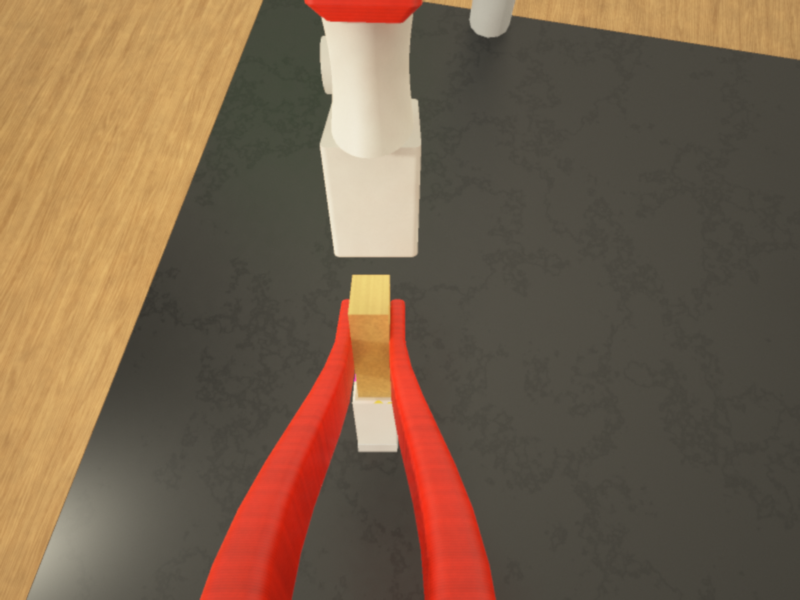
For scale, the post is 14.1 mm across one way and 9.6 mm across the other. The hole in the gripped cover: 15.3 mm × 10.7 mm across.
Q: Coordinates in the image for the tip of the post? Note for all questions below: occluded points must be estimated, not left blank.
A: x=369, y=293
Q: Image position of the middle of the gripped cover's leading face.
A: x=377, y=226
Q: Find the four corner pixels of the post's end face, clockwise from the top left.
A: x=352, y=274, x=389, y=274, x=388, y=314, x=348, y=314
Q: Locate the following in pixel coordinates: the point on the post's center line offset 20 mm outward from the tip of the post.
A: x=365, y=226
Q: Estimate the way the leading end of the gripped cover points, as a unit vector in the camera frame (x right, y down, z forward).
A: [0.00, 0.71, 0.70]
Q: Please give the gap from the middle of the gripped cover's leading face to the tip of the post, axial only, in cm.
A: 2.0 cm
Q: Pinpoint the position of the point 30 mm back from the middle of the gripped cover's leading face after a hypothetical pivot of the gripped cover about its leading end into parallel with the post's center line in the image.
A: x=371, y=76
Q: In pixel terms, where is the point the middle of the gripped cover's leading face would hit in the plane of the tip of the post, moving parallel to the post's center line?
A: x=380, y=295
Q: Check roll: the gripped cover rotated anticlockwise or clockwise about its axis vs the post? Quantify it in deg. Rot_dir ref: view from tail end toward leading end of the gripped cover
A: 0.0 deg
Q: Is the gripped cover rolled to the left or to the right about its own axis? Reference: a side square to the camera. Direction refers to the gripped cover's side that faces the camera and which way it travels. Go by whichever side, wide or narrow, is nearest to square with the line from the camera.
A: Left
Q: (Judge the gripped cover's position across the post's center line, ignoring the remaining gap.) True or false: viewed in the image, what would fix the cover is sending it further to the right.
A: False
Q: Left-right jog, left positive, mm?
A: 3 mm
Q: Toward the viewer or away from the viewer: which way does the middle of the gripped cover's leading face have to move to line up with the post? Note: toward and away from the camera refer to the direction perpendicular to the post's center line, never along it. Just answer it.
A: Away
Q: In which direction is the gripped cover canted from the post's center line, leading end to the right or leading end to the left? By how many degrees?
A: 0.0 deg
